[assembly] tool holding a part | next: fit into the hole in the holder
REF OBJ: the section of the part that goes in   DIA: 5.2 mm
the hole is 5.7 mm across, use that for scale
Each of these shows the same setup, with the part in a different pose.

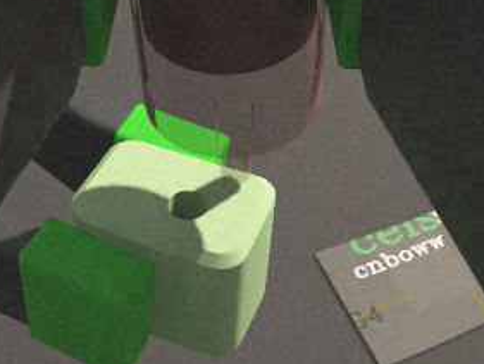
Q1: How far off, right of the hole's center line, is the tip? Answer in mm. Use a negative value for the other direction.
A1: +6.6
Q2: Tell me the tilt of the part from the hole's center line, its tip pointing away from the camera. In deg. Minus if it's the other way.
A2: +4.6
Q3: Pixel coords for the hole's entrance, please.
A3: (188, 204)
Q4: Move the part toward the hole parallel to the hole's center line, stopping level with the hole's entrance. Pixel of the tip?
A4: (235, 180)

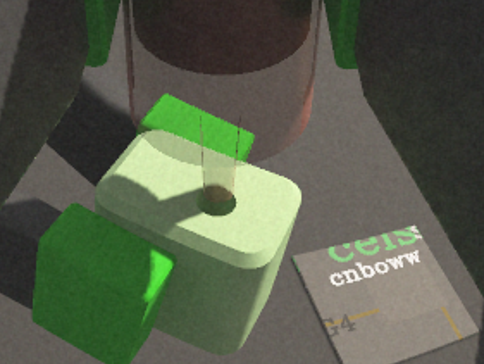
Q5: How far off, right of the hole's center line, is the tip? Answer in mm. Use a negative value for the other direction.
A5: 0.0
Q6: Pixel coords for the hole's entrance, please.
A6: (216, 201)
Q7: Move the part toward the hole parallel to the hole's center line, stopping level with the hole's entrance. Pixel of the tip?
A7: (217, 193)

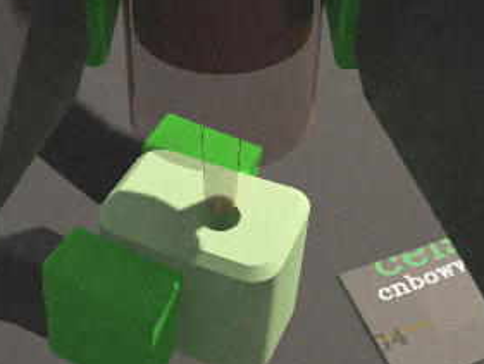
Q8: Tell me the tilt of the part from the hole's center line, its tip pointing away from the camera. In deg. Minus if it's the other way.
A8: -1.2
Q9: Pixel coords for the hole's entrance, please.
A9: (220, 215)
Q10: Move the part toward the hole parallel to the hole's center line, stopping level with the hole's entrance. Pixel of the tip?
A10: (220, 205)

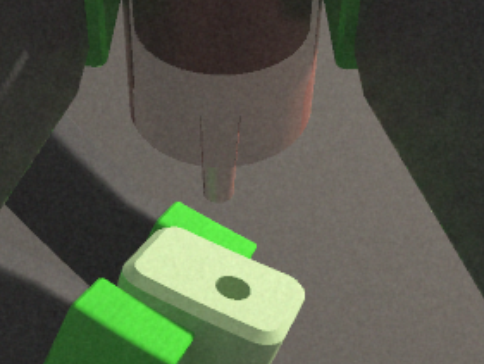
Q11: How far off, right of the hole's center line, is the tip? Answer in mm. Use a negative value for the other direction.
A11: -7.2
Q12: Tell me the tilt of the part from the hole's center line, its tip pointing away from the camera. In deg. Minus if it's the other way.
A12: +18.6
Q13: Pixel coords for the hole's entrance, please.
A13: (233, 287)
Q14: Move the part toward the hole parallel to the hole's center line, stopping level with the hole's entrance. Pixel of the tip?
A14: (184, 280)

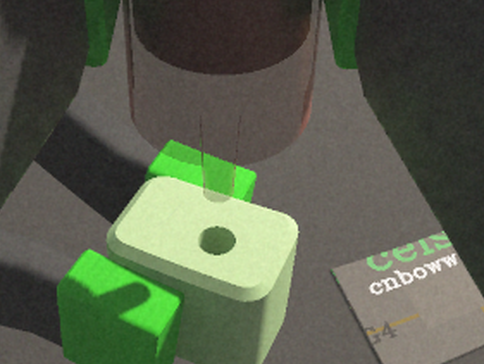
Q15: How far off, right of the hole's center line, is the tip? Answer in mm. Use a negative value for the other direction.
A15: 0.0
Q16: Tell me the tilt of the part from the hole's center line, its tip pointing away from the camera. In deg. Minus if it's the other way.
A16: 0.0
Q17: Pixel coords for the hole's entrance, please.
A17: (216, 240)
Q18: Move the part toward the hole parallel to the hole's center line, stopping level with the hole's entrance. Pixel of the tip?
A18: (216, 240)

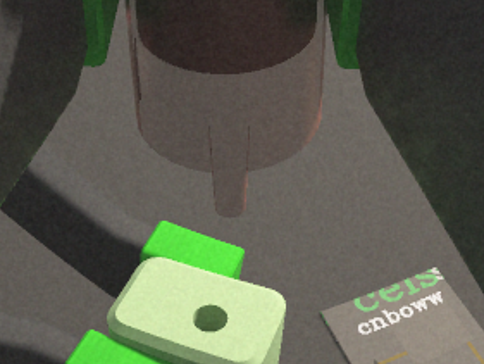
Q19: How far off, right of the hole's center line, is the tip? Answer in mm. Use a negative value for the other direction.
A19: +2.8
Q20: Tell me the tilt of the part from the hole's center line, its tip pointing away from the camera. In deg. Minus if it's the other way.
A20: -2.2
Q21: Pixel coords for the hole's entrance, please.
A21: (210, 318)
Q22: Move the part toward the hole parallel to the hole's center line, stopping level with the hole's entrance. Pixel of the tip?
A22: (227, 316)

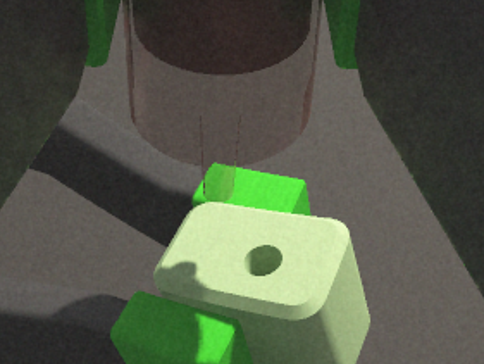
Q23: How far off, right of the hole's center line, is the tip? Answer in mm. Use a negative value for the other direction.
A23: -2.2
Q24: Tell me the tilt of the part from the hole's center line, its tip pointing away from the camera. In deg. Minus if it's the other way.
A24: +5.0
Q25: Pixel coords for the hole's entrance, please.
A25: (262, 260)
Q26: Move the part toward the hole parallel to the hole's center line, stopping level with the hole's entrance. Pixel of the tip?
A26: (236, 235)

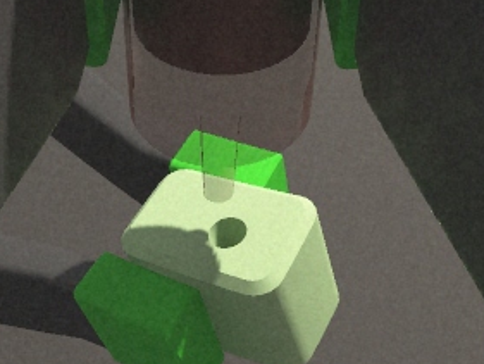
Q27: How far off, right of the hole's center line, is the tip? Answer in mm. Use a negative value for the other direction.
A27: +1.0
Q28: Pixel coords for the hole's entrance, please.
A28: (227, 232)
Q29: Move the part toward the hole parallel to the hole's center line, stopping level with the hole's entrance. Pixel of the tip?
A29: (229, 218)
